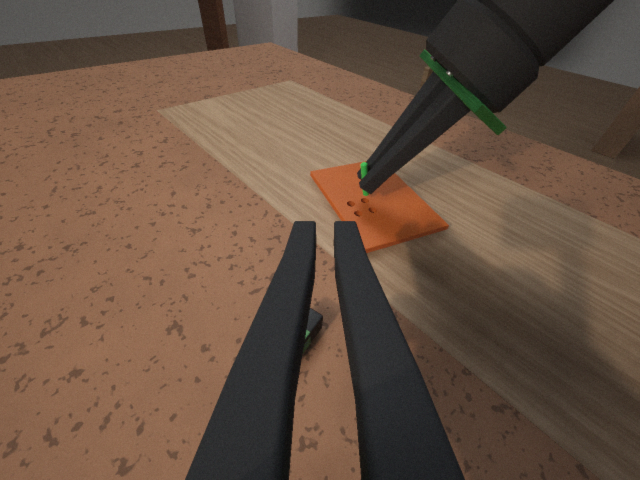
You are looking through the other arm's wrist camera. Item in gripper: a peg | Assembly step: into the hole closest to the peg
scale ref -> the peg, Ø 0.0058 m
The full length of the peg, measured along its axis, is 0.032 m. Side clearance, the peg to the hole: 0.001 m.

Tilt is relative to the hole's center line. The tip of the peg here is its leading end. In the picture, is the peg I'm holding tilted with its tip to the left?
No
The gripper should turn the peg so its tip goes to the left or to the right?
So the tip goes to the left.
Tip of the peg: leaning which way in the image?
Right
